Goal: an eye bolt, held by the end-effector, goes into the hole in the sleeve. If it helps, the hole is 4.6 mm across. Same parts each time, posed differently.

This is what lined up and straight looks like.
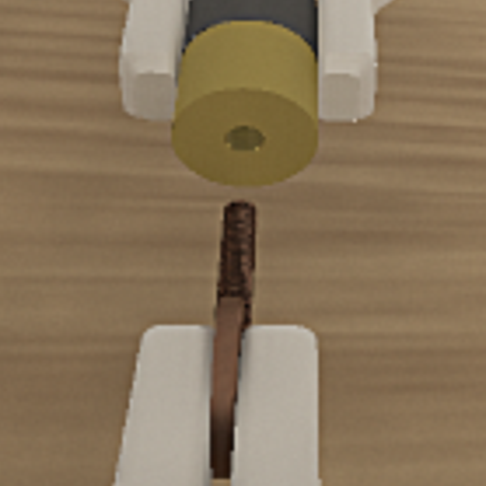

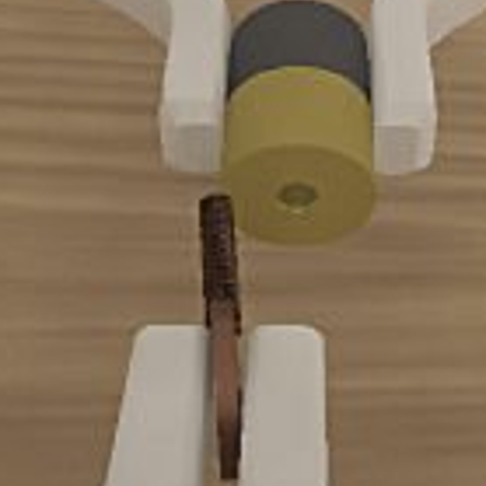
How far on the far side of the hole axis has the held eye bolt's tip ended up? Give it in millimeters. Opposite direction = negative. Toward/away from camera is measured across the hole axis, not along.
0.6

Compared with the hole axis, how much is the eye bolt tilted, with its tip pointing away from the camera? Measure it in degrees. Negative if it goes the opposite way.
-6

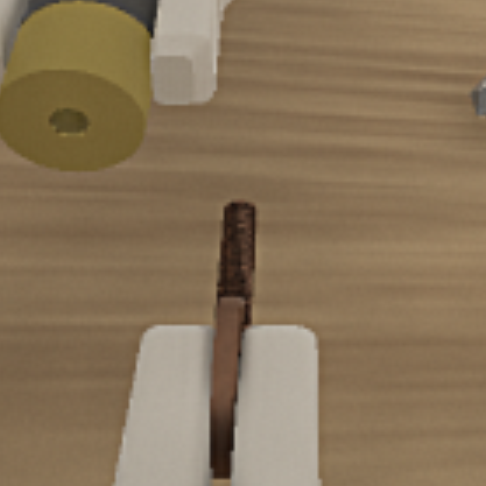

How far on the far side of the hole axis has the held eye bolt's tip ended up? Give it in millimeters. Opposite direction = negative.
0.4

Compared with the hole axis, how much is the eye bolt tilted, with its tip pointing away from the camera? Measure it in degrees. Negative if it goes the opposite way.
0

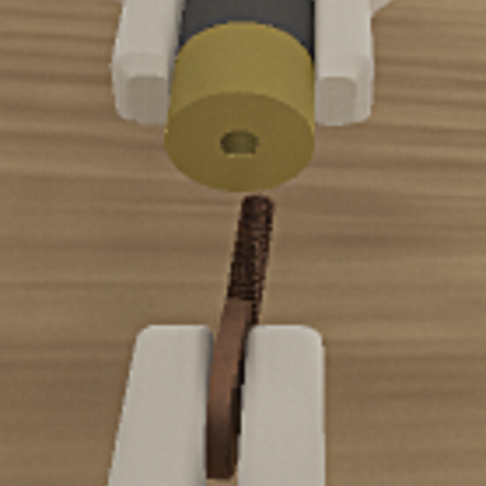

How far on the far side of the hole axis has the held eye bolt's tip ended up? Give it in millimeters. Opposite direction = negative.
-0.3

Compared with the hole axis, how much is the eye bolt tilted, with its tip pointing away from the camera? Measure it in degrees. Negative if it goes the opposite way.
-5

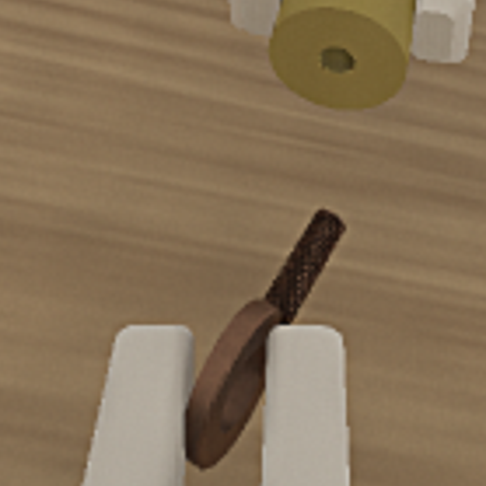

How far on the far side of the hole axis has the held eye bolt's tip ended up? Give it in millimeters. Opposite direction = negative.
2.2

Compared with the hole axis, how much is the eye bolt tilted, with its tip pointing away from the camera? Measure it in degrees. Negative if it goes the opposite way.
-7

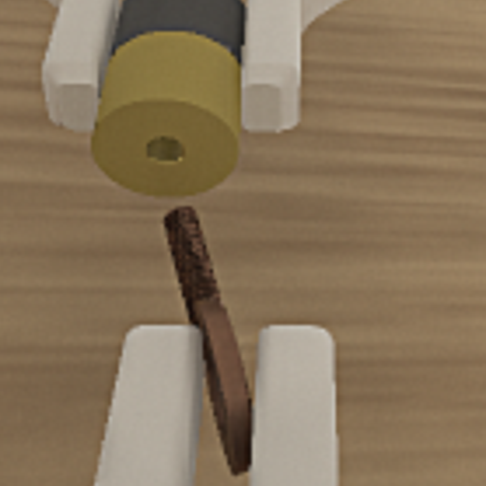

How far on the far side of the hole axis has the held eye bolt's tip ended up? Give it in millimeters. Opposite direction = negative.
-1.7

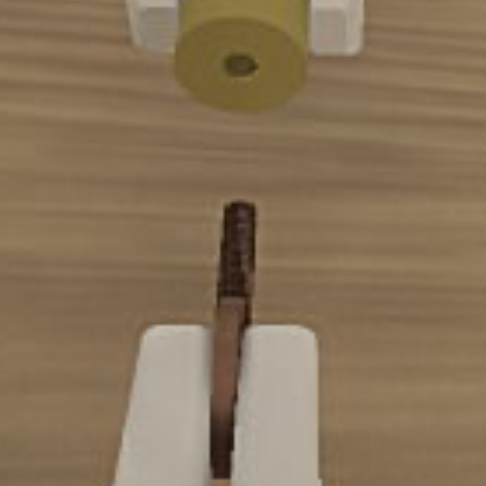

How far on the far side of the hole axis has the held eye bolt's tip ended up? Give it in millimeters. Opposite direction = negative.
-1.1

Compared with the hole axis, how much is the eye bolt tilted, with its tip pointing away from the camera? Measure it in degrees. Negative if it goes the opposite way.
0
